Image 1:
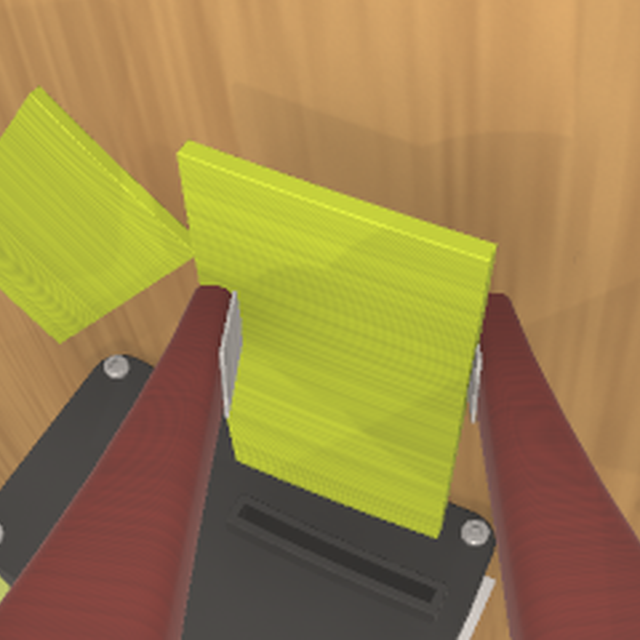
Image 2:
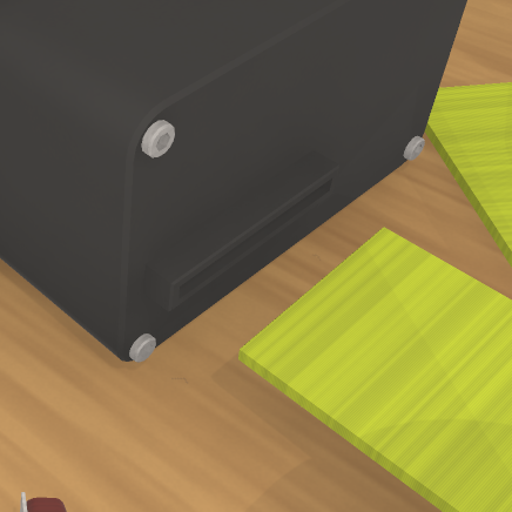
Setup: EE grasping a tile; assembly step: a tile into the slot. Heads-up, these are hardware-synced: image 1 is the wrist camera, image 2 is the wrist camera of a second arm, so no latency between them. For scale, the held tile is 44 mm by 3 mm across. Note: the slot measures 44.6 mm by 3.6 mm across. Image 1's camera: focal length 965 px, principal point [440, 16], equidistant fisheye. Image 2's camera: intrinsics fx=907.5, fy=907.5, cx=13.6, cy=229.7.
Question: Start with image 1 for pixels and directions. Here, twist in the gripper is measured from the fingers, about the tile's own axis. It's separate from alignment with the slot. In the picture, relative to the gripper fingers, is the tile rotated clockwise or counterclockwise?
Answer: It's rotated clockwise.

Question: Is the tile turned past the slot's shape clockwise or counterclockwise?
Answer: counterclockwise

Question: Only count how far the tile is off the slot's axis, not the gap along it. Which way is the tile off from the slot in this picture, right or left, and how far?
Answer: Right, 0.7 mm

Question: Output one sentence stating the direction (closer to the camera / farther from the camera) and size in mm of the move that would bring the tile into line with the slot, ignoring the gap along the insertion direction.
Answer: Move it 8.8 mm closer to the camera.
